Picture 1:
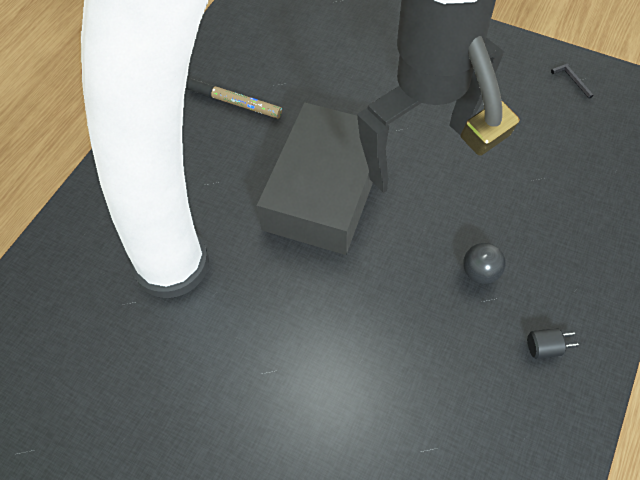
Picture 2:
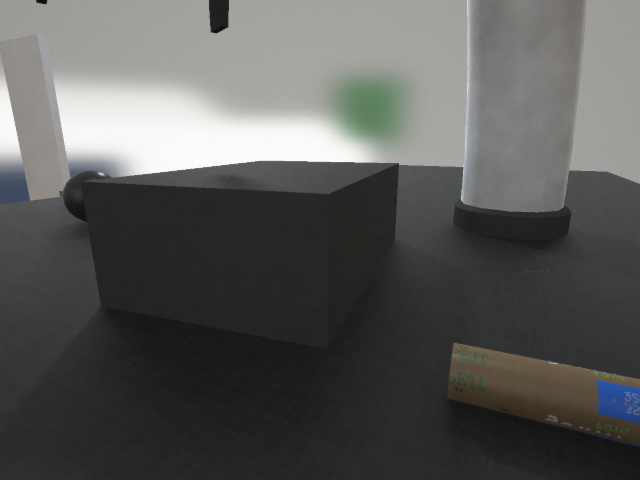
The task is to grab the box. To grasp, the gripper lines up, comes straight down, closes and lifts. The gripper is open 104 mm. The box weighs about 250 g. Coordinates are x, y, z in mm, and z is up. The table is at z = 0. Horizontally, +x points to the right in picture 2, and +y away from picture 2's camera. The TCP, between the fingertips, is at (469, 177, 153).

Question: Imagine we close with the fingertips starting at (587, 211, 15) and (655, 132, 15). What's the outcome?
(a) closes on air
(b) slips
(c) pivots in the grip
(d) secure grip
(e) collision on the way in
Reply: b
